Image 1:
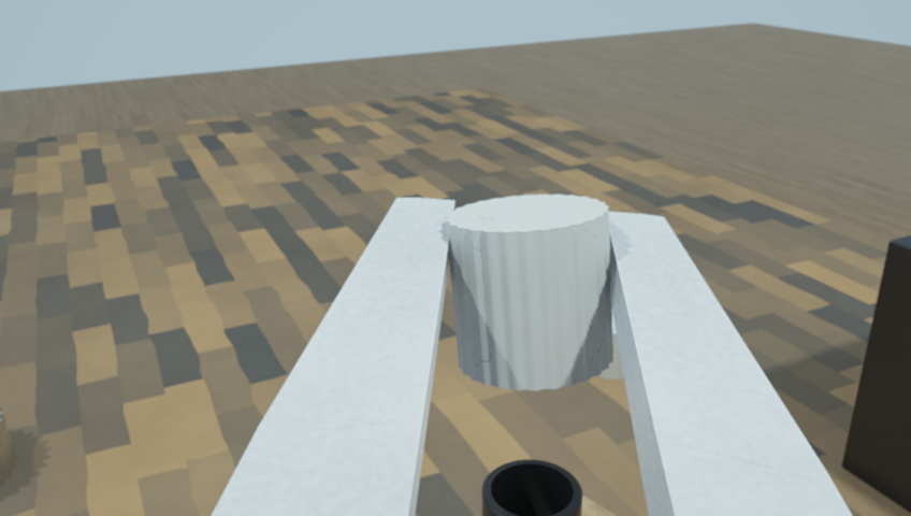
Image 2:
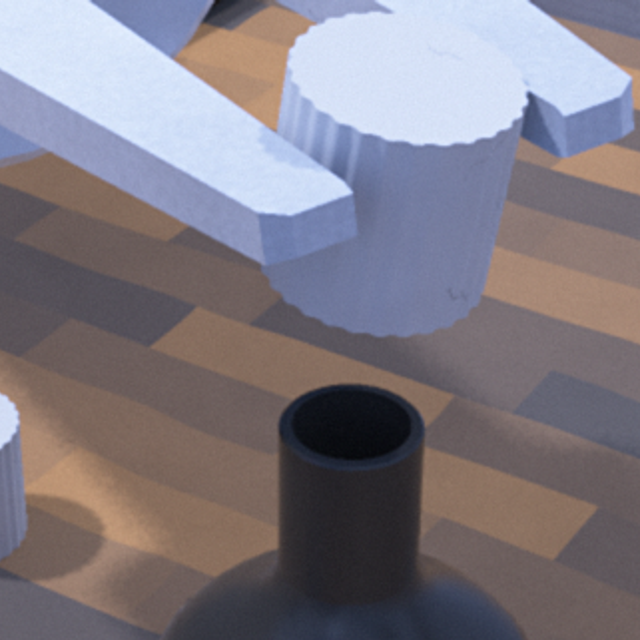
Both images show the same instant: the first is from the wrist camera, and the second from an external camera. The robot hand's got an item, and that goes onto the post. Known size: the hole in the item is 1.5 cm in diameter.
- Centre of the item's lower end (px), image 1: (535, 357)
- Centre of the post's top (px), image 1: (531, 489)
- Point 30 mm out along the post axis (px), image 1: (537, 284)
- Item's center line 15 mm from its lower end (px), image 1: (528, 243)
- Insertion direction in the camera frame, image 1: [0.02, 0.92, 0.40]
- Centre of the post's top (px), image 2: (351, 424)
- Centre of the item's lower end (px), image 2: (371, 265)
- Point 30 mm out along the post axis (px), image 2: (359, 132)
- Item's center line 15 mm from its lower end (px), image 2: (400, 117)
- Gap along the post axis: 18.5 mm
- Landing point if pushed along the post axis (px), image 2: (366, 440)
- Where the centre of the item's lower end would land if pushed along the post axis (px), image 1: (532, 476)
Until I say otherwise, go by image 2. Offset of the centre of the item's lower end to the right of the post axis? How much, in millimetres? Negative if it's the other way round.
1.4
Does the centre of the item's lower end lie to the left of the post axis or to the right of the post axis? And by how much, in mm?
Right, 1.4 mm
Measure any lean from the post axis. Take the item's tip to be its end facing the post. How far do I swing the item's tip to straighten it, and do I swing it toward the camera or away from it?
3.8°, toward the camera
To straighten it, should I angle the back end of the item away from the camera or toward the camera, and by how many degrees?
Away from the camera, 3.8 degrees
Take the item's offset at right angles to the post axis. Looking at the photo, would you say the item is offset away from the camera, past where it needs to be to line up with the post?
No
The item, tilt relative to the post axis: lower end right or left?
Left
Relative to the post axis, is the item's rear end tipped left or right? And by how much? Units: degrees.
Right, 7.4 deg
